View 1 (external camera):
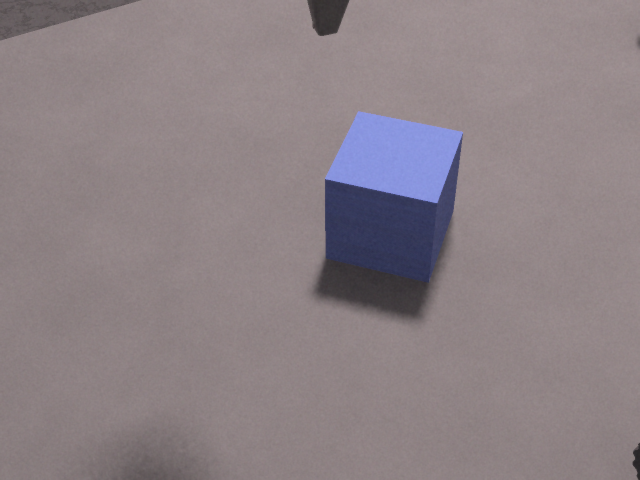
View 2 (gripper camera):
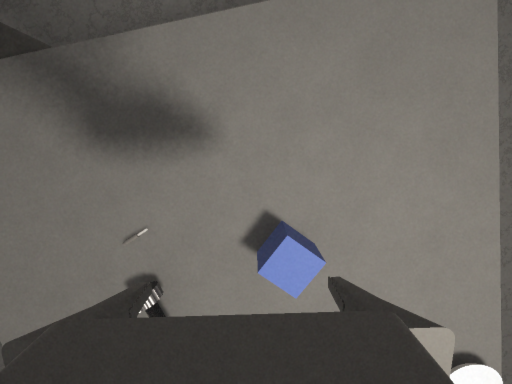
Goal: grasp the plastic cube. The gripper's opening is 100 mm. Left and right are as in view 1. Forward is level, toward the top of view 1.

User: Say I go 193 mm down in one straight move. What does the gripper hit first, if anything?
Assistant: Nothing
